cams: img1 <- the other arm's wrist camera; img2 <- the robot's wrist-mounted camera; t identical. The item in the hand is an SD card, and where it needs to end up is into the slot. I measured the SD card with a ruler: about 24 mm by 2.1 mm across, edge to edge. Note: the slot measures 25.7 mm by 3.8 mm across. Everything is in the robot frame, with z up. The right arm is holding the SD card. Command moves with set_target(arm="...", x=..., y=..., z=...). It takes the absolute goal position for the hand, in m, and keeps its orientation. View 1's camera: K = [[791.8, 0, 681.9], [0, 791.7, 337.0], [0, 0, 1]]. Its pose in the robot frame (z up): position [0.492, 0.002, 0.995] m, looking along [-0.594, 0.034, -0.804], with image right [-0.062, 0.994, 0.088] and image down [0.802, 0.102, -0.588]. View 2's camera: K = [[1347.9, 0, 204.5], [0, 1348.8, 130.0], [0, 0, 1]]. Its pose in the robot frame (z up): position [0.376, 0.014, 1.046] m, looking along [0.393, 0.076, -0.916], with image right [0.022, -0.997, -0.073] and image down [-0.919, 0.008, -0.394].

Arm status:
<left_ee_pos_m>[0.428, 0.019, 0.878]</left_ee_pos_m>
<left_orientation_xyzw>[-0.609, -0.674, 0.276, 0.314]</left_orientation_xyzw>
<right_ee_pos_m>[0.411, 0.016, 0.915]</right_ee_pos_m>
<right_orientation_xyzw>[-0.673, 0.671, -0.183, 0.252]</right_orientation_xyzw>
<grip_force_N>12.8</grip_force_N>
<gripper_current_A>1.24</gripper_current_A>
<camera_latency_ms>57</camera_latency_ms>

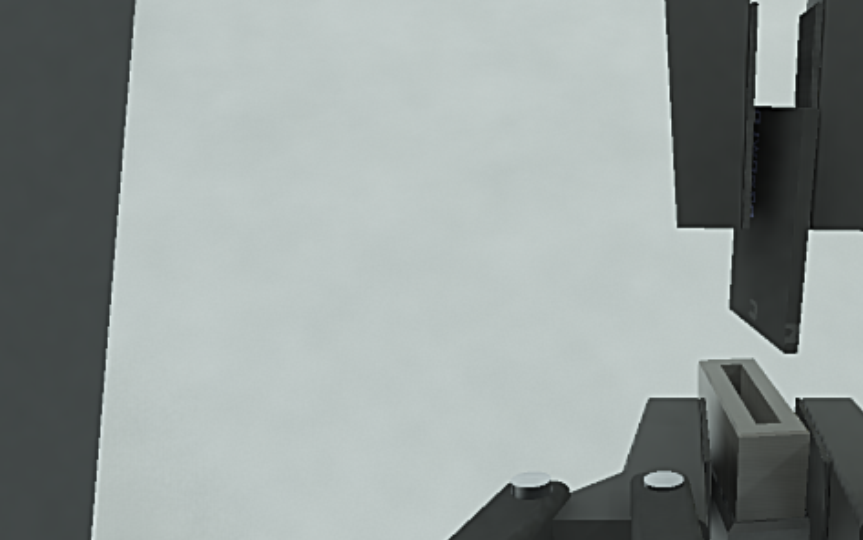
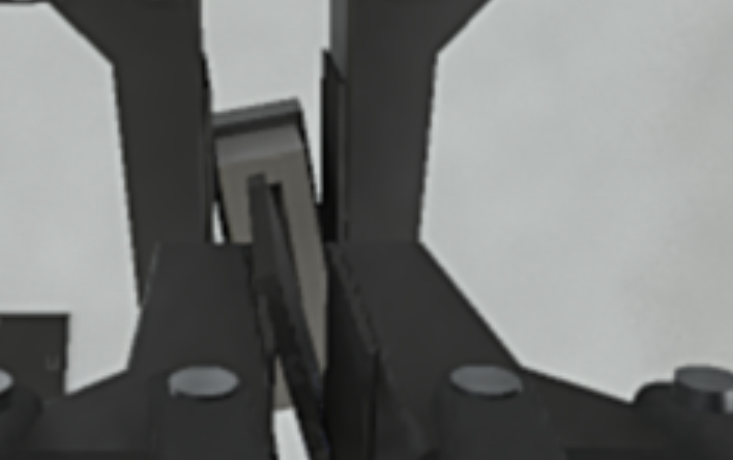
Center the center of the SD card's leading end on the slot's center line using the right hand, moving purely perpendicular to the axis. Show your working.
Now at [0.411, 0.016, 0.915]
Move by [-0.004, -0.001, -0.003]
x: 0.411 - 0.004 = 0.407
y: 0.016 - 0.001 = 0.015
z: 0.915 - 0.003 = 0.912
=> set_target(arm="right", x=0.407, y=0.015, z=0.912)
